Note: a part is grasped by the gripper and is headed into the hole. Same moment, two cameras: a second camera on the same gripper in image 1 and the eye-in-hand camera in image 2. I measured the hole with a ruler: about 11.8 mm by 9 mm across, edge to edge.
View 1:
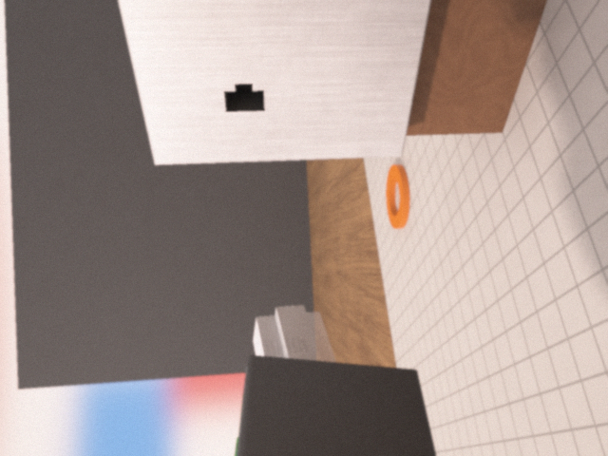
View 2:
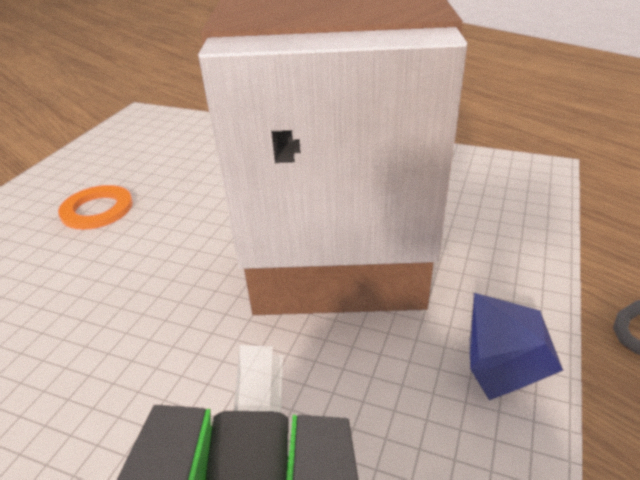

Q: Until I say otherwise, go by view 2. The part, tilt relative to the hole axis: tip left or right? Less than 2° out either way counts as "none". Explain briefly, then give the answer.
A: Tip at (256, 360)
20 mm back along its center line: (249, 455)
If it were straight, that would be at (245, 448)
The difference has a component of 5.1 px right
At about 5.52 px/mm, that's 5.1 / 5.52 = 0.9 mm
Its rear end leans asin(0.9 / 20) = 3° that way, so its tip points left
Answer: left

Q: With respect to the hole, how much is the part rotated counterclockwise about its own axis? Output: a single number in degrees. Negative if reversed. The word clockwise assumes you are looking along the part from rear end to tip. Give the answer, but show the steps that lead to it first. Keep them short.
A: Across its tip, its midline runs from (235, 360) to (277, 361)
Matched to the hole, that would run from (235, 361) to (277, 359)
So it's rolled about 8° clockwise
Answer: -8

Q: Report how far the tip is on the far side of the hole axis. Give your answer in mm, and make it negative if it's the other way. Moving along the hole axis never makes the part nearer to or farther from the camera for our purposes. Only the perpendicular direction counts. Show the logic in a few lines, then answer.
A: View 2: tip at (256, 360), hole at (283, 147)
View 1: tip at (286, 325), hole at (244, 101)
Let g be the gap along the axis, d the offset away from view 2's camera, and s the offset to the right in view 2
s ≈ -0.2 mm
In view 2 it looks 44.6 mm out along the axis: 0.47 g + 0.88 d = 44.6
In view 1 it looks 7.1 mm across the axis (right is positive): 0.99 d + 0.14 s = 7.1
Solving: g = 81.4 mm, d = 7.2 mm
Answer: +7.2

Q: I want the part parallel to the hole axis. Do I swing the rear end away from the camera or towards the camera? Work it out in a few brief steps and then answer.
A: If it were straight, the part would be seen about 51° from end-on
It's seen about 59° from end-on
Its rear end leans 59 - 51 = 8° away from the camera, so its tip points towards the camera
Answer: towards
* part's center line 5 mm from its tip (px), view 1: (291, 347)
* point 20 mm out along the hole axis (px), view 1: (245, 137)
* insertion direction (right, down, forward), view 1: [-0.10, -0.68, 0.73]
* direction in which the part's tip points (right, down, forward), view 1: [-0.24, -0.65, 0.72]
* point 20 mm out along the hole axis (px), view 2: (279, 178)
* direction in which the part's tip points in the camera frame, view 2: [-0.03, -0.73, 0.69]
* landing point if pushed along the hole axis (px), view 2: (280, 166)
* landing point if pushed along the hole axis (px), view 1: (268, 105)

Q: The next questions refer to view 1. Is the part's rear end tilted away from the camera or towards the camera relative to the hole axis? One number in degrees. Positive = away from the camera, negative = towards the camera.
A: -1
